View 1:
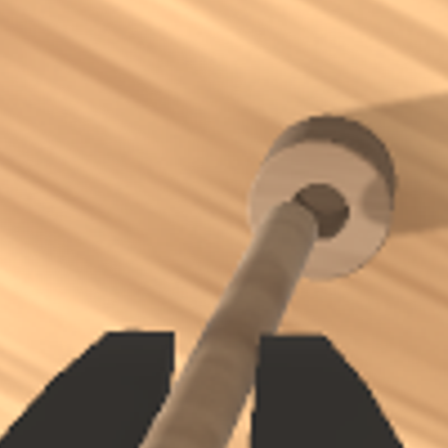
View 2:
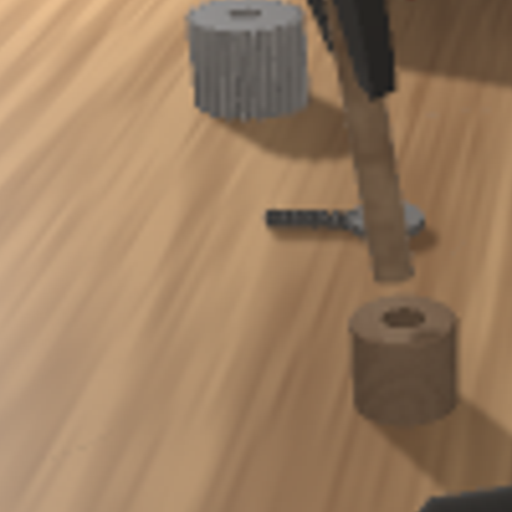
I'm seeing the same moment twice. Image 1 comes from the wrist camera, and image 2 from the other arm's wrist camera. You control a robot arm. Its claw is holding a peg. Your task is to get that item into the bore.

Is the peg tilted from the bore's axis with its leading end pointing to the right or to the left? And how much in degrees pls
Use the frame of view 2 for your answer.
Right, 7 degrees
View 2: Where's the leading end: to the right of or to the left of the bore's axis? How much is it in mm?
Left, 1.2 mm
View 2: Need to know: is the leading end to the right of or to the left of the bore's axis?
Left
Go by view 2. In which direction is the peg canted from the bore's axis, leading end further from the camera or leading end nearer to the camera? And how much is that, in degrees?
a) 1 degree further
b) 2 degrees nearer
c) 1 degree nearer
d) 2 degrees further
b
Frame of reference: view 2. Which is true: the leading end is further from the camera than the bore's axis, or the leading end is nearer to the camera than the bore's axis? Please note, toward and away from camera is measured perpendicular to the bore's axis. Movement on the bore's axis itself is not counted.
Further
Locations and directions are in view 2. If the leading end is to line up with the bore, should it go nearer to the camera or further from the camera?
Nearer
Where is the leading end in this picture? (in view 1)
(290, 228)
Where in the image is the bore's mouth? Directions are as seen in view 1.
(319, 212)
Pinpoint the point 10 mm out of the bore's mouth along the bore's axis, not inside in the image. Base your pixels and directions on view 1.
(312, 235)
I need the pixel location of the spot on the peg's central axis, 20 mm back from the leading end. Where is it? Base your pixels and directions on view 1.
(255, 299)
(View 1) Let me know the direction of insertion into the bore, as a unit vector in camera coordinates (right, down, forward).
[0.05, -0.07, 1.00]
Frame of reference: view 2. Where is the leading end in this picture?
(394, 276)
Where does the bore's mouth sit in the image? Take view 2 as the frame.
(403, 318)
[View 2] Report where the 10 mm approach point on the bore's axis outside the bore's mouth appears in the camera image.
(401, 262)
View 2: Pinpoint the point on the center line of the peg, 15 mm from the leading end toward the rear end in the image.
(379, 188)
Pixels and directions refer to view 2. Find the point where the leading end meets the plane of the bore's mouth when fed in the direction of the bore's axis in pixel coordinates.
(395, 311)
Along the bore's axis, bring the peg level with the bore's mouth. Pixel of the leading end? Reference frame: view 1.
(295, 213)
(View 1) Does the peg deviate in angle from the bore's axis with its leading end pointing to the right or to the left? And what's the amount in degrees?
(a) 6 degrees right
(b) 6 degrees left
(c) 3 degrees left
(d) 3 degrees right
d
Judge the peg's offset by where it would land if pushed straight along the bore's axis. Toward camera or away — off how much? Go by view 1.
1.1 mm away from the camera.
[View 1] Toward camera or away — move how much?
1.1 mm toward the camera.
